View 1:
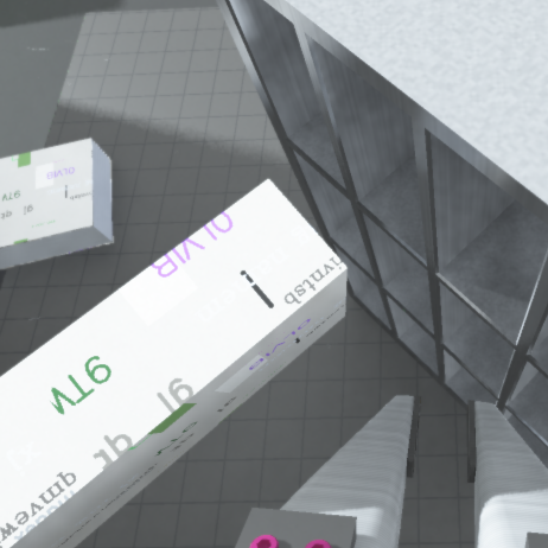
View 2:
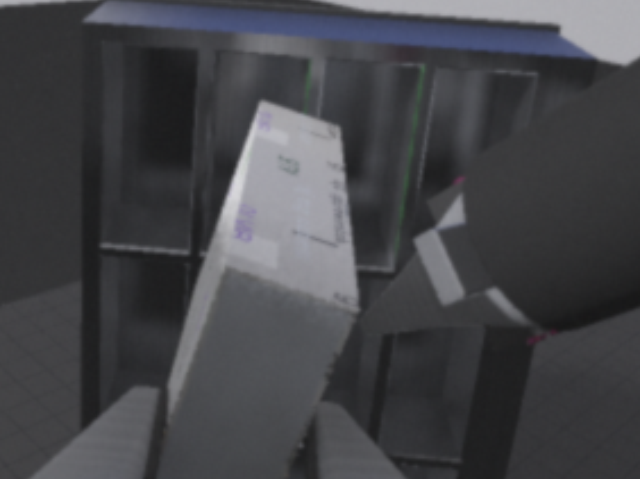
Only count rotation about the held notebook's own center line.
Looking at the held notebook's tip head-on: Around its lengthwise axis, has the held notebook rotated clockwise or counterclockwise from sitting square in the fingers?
counterclockwise

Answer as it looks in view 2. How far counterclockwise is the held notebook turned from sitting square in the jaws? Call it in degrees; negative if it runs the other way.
-14

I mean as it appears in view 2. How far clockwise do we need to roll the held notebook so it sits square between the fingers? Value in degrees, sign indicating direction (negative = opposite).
-14
